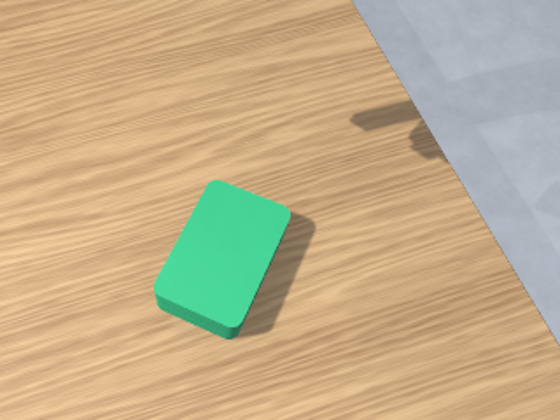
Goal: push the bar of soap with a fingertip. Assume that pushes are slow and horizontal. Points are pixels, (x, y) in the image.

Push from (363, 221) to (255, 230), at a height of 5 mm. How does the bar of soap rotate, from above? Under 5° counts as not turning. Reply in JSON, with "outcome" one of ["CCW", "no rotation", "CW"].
{"outcome": "CCW"}
